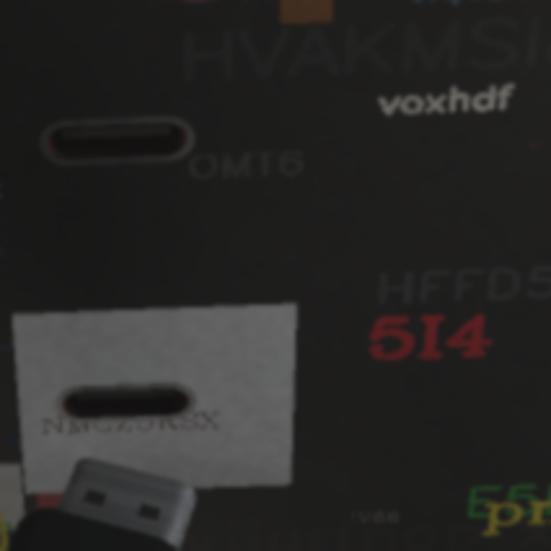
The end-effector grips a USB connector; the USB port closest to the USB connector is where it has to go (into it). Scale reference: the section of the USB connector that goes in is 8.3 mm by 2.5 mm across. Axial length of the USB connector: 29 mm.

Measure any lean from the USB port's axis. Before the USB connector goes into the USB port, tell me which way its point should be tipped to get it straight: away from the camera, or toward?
Toward
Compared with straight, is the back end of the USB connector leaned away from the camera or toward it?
Toward the camera
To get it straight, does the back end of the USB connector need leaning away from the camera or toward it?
Away from the camera
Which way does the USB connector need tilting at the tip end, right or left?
Left
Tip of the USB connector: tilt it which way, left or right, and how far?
19° to the left
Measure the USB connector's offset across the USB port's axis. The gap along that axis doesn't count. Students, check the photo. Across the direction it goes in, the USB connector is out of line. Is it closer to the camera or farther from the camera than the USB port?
Farther
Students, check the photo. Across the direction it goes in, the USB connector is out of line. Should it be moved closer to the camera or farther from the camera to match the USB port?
Closer
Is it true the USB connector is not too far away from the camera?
No
